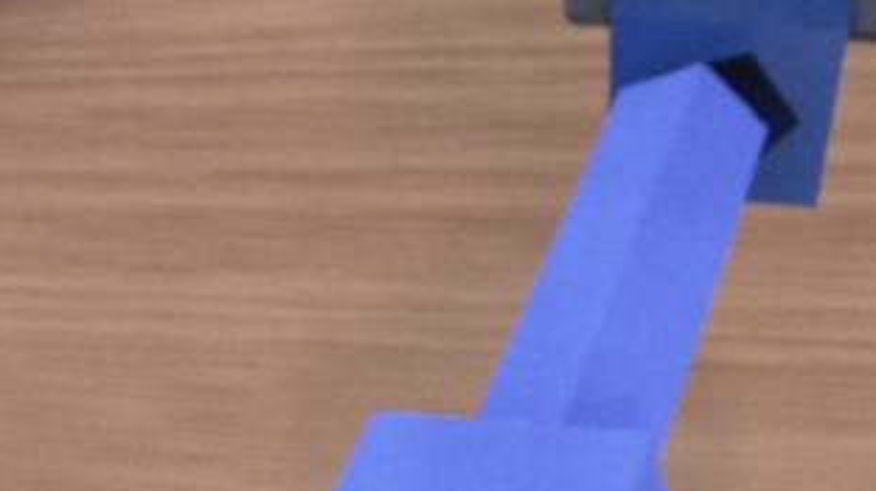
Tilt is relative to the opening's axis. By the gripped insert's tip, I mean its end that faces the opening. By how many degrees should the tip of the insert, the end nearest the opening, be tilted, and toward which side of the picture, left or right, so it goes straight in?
10° to the left

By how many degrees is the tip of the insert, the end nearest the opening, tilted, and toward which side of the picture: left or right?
10° to the right

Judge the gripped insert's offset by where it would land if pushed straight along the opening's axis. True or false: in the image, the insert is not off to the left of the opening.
False

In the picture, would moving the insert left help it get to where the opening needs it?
No

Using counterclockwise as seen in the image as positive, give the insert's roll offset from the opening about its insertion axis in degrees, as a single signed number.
12

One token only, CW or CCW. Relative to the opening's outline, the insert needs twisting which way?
CW

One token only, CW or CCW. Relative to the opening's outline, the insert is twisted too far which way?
CCW
